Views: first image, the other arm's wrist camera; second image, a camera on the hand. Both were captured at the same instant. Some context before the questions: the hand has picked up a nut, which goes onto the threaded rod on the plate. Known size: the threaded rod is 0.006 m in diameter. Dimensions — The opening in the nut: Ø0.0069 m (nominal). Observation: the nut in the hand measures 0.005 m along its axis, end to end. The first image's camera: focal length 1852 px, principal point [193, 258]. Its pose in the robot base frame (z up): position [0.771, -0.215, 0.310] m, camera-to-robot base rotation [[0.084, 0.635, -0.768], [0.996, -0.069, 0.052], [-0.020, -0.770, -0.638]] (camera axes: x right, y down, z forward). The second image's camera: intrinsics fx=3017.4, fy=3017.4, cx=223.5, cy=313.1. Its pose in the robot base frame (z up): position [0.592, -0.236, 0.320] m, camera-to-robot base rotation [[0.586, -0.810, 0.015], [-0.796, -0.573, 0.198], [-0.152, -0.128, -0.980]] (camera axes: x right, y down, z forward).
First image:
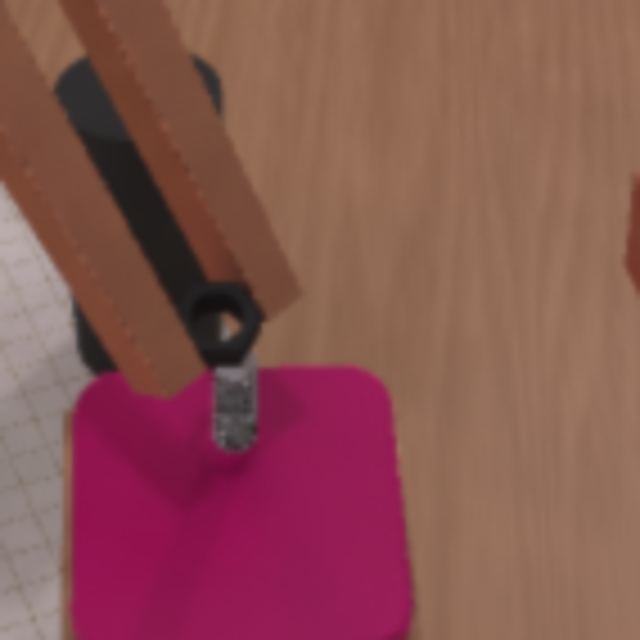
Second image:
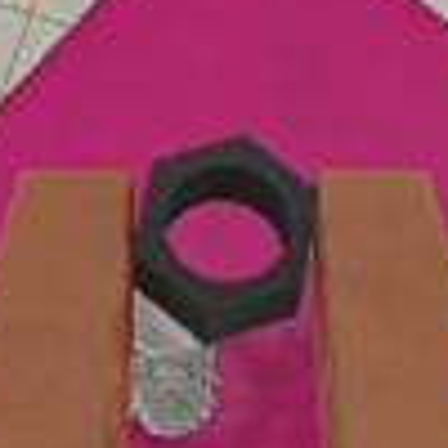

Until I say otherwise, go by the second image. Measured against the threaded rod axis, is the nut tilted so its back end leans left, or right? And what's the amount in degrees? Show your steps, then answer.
Leading end at [221, 257]
10 mm back along its center line: [232, 186]
If it were straight, that would be at [221, 197]
The difference has a component of 11.2 px right
At about 18.76 px/mm, that's 11.2 / 18.76 = 0.6 mm
Its back end leans asin(0.6 / 10) = 3° that way, so its leading end points left
Answer: 3° right

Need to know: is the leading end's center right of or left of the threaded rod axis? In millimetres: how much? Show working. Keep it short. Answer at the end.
Leading end at [221, 257], threaded rod at [165, 308]
Gap along the axis ≈ 9.2 mm
Pushed straight on, it lands at [221, 307]
Its miss has a component of 56.4 px right
Scale that way ≈ 16.86 px/mm
Offset = 56.4 / 16.86 = 3.3 mm
Answer: 3.3 mm right
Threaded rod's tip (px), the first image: [235, 361]
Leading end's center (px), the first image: [216, 336]
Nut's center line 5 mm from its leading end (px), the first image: [216, 316]
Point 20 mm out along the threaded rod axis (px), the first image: [236, 270]
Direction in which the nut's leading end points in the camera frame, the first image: [0.01, 0.53, 0.85]
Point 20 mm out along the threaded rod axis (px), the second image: [158, 192]
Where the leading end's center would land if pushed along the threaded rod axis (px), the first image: [216, 376]

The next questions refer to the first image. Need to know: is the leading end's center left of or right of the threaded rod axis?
Left
